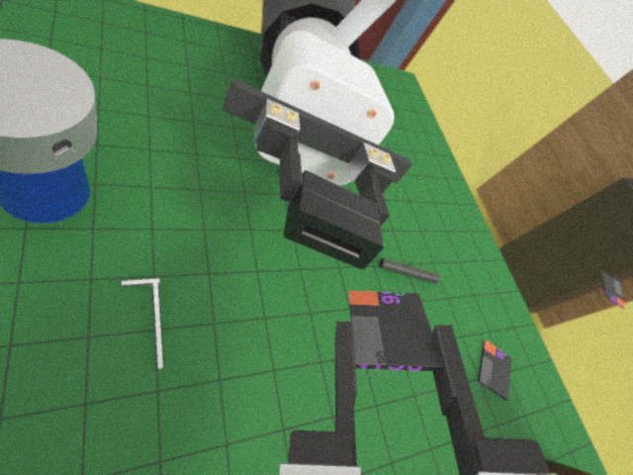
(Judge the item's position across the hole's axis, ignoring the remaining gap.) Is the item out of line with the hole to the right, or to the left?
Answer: right
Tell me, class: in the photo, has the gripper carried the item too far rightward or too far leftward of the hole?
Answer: It has carried it too far rightward.
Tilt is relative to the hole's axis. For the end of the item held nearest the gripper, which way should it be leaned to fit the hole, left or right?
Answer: left
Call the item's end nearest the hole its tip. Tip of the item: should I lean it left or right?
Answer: Right.
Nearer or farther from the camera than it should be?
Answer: farther
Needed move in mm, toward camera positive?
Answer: 4.5 mm
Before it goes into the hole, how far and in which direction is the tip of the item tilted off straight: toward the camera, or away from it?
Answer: 12° away from the camera
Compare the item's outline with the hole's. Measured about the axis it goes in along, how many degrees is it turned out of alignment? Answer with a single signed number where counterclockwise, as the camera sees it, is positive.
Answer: +27 degrees
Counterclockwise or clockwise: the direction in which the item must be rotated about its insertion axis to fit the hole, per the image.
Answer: clockwise
